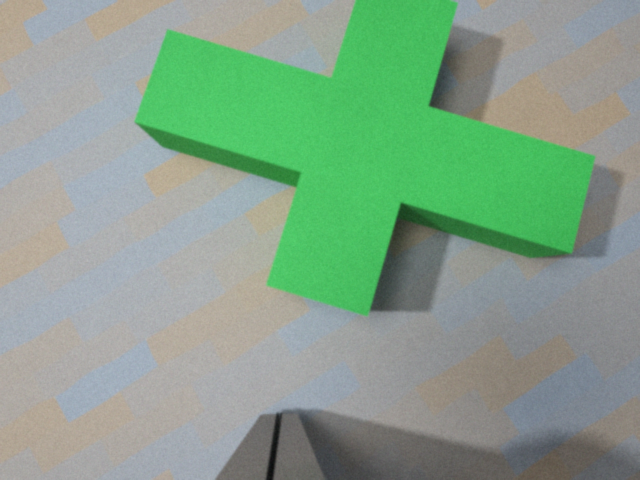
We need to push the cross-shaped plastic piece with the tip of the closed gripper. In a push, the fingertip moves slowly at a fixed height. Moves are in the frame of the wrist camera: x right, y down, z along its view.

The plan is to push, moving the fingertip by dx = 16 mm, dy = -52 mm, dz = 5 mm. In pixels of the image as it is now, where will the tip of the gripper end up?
[335, 236]

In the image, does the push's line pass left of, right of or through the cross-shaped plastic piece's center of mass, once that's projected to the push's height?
Through it

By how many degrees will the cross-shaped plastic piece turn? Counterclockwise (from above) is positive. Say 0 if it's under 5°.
0
